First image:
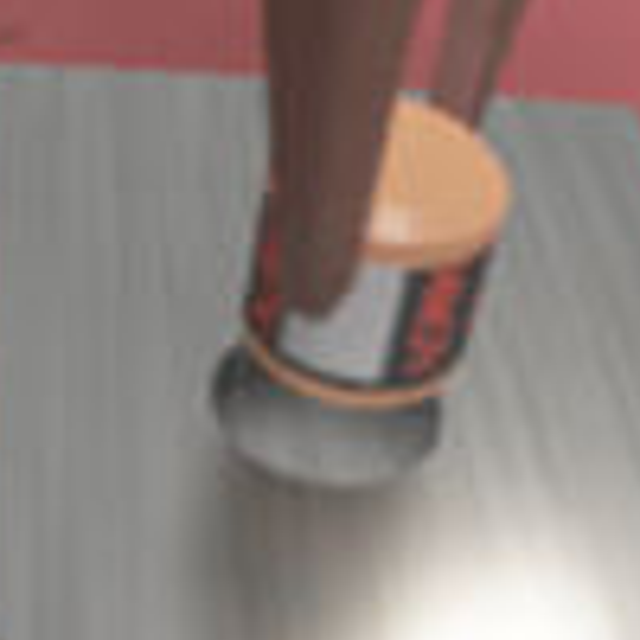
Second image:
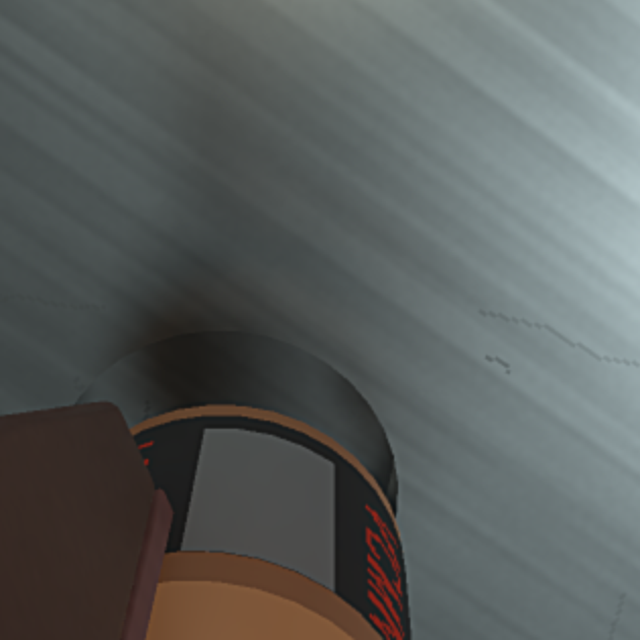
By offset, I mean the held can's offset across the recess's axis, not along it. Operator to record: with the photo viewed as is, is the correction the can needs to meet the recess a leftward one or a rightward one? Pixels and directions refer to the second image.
Leftward
